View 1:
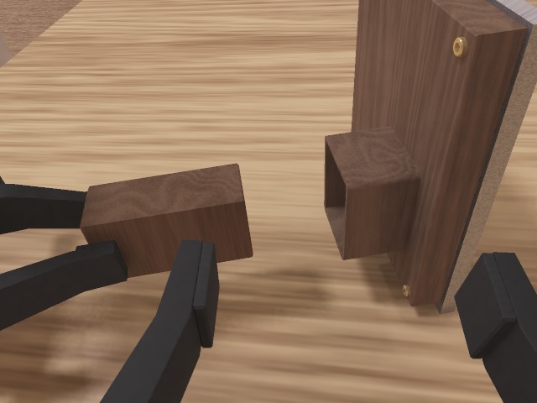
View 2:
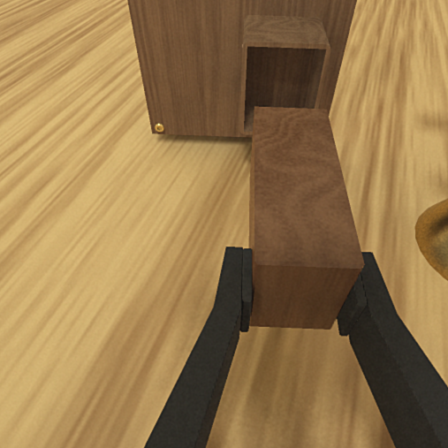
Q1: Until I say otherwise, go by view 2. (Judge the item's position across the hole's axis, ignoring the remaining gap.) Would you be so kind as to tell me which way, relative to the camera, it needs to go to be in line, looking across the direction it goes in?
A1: Away from the camera
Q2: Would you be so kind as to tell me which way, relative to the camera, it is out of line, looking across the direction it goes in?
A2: Toward the camera
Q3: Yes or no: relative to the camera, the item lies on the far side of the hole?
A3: No
